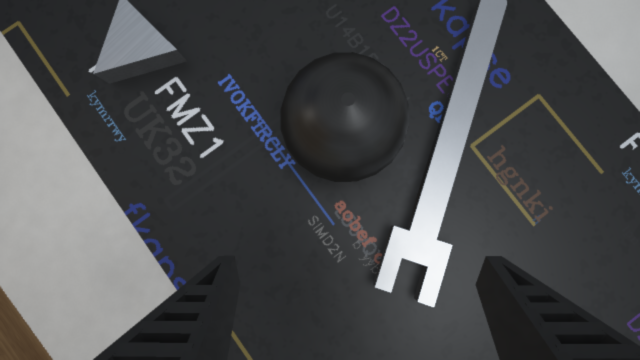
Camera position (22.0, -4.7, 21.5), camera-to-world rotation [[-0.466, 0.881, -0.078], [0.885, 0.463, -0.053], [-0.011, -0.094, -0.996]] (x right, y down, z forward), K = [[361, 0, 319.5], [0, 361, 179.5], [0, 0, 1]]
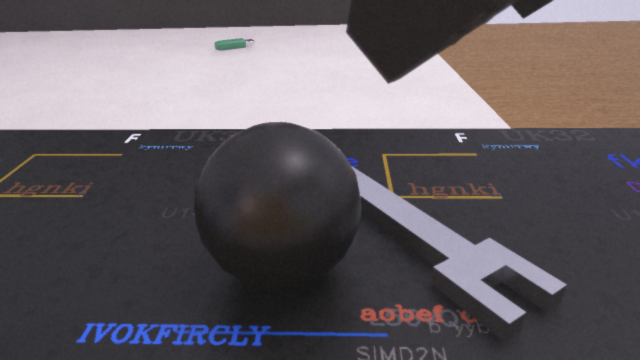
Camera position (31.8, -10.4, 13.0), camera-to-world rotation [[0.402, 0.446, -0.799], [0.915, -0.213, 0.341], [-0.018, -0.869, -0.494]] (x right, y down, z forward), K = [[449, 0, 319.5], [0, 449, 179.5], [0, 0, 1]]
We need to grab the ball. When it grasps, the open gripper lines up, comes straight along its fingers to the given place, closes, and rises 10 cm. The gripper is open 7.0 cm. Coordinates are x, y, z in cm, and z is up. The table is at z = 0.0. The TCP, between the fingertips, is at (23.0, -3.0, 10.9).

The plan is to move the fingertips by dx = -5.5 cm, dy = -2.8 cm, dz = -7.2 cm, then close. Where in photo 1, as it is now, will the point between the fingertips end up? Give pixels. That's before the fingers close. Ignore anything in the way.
(344, 123)

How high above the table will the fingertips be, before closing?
3.7 cm

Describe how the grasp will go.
It's held firmly, and lifts cleanly.
